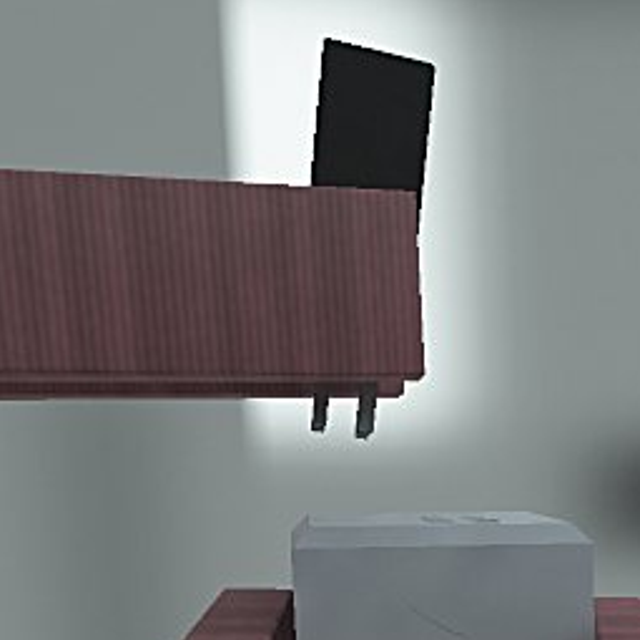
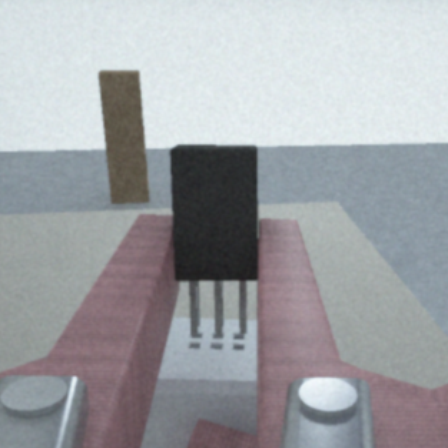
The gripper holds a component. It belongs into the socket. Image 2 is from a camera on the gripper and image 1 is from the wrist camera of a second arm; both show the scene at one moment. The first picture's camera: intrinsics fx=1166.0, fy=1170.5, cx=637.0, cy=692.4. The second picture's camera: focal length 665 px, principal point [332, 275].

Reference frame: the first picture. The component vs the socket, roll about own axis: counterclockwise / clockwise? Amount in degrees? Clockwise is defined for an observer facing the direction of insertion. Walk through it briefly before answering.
Across its leading end, its midline runs from [311, 426] to [370, 435]
Matched to the socket, that would run from [311, 426] to [370, 435]
So it's rolled about 0°
=> 0 degrees
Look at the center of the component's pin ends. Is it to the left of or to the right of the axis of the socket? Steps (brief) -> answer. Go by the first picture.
Leading end at [341, 431], socket at [459, 519]
Gap along the axis ≈ 7.1 mm
Pushed straight in, it lands at [345, 521]
Its miss has a component of 114.4 px left
Scale that way ≈ 12.45 px/mm
Offset = 114.4 / 12.45 = 9.2 mm
=> left
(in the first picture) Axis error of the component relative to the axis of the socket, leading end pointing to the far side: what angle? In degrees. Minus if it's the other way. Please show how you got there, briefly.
If it were straight, the component would be seen about 91° from end-on
It's seen about 95° from end-on
Its rear end leans 95 - 91 = 4° to the far side, so its leading end points to the near side
=> -4
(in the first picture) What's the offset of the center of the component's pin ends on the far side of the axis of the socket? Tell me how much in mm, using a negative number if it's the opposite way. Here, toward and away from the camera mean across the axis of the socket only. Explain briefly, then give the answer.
The first picture: leading end at [341, 431], socket at [459, 519]
The second picture: leading end at [219, 329], socket at [217, 340]
Let g be the gap along the axis, d the offset away from the first picture's camera, and s the offset to the right in the first picture
s ≈ -9.2 mm
In the first picture it looks 7.0 mm out along the axis: 1.0 g + 0.05 d = 7.0
In the second picture it looks 0.3 mm across the axis (right is positive): -0.99 d + 0.12 s = 0.3
Solving: g = 7.1 mm, d = -1.4 mm
=> -1.4
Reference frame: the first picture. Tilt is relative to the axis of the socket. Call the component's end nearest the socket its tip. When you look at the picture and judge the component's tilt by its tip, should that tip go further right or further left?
The tip should go further right.
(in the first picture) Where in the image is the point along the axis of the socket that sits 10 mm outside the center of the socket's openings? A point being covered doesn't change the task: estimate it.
[456, 395]
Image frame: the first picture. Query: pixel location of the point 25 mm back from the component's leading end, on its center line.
[372, 102]
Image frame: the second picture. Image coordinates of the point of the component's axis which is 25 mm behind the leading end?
[215, 159]
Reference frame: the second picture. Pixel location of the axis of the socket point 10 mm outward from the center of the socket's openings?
[219, 285]
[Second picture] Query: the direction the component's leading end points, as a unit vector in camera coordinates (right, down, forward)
[-0.02, 0.97, 0.26]
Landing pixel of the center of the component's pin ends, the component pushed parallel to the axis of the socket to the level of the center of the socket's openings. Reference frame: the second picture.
[218, 370]
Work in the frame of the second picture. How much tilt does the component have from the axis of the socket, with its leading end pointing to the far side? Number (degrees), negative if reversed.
-8
